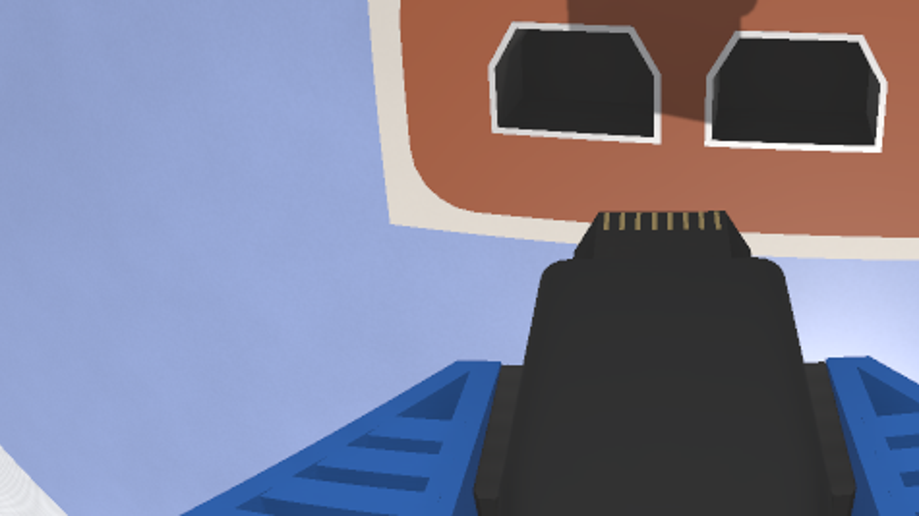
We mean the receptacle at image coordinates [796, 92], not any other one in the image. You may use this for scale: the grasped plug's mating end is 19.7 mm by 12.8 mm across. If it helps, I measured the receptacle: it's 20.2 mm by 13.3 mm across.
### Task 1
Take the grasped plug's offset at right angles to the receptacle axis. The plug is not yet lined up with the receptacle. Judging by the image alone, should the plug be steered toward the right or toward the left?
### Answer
Toward the right
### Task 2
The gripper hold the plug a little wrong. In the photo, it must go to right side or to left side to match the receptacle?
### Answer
Right side
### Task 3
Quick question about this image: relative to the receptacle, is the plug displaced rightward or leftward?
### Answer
It's displaced leftward.
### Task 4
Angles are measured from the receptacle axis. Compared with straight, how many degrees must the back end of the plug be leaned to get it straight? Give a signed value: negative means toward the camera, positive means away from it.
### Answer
-3°
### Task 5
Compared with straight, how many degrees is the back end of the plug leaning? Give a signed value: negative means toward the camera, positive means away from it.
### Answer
+3°
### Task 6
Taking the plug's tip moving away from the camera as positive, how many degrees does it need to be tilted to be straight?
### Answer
3°
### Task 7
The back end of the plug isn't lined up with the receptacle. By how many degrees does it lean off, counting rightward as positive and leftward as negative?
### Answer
+8°
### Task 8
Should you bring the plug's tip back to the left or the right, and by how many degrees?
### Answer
The right, 8°
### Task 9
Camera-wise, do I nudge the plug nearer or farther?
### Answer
nearer
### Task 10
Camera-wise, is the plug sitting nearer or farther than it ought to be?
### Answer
farther
